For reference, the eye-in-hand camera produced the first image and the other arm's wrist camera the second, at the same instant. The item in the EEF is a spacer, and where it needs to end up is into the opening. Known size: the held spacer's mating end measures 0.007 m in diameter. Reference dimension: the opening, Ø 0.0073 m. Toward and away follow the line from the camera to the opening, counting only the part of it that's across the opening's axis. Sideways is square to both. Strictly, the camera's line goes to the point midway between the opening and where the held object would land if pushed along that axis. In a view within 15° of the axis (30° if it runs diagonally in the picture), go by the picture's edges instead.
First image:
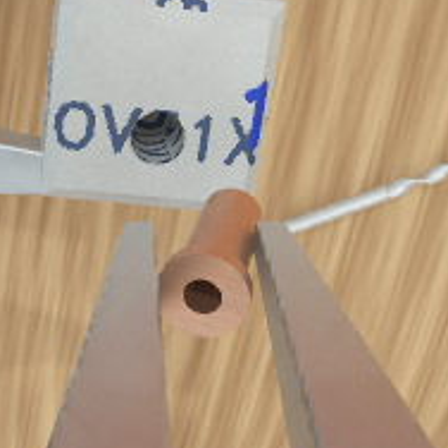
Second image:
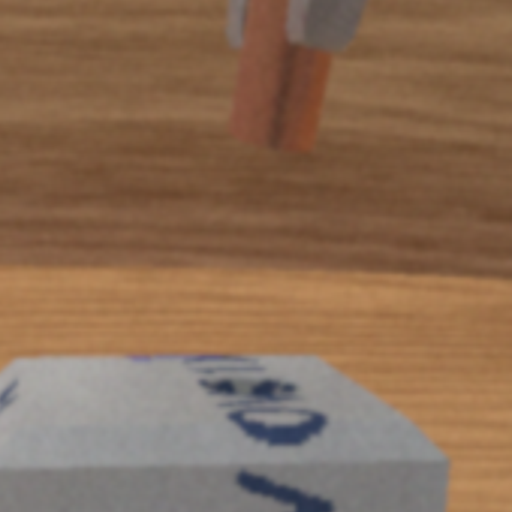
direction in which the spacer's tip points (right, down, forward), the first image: [0.30, -0.35, 0.89]
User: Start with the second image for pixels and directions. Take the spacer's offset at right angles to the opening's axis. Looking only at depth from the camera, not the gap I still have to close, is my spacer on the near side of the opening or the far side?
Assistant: It's on the far side.
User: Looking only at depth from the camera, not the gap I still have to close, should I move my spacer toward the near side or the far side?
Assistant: Toward the near side.
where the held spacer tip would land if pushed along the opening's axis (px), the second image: (267, 366)
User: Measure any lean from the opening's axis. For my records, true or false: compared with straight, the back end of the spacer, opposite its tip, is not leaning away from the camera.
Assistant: True
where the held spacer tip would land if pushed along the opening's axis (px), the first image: (207, 163)
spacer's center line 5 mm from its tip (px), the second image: (282, 76)
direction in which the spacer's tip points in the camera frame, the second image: [-0.11, 0.84, 0.54]
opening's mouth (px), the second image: (253, 384)
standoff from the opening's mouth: 18 mm
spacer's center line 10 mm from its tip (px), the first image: (217, 256)
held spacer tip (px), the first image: (232, 215)
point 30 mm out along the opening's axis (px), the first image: (189, 229)
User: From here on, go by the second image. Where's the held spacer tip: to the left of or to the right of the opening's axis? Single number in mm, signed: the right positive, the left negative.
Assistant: +1
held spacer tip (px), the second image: (271, 136)
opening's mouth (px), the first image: (158, 139)
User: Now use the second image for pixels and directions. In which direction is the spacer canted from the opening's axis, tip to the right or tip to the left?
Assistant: left
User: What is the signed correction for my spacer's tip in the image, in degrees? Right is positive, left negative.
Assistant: 10°
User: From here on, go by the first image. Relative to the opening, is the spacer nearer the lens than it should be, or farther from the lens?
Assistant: Farther
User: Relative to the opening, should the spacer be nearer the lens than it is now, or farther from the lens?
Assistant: Nearer
